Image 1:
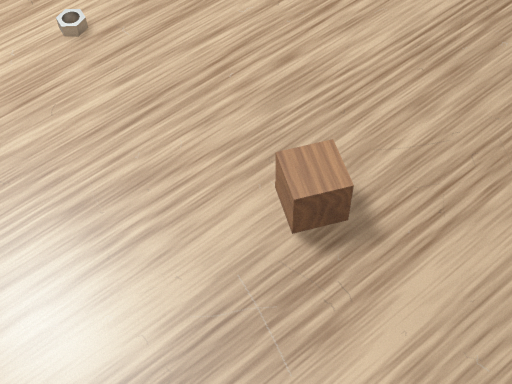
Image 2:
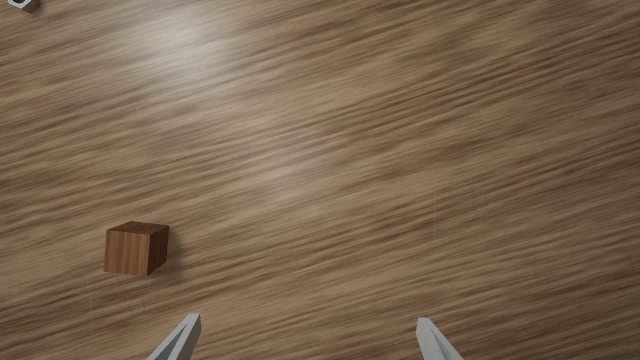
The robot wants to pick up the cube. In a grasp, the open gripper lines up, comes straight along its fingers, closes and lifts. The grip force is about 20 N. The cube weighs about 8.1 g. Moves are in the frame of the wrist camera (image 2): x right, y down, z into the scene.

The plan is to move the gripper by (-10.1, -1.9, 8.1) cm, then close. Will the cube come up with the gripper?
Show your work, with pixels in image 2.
Open fingertips: (77, 225) and (200, 228)
Their height above the table: 1.5 cm
Way in: clear.
The fingers overlap it by 1.0 cm from their tips.
Width at the pads: 2.4 cm
Once gripped, the pads press on it head-on.
Weight: about 8.1 g
Center of mass: (138, 247)
The pads can hold that.
Answer: Yes.
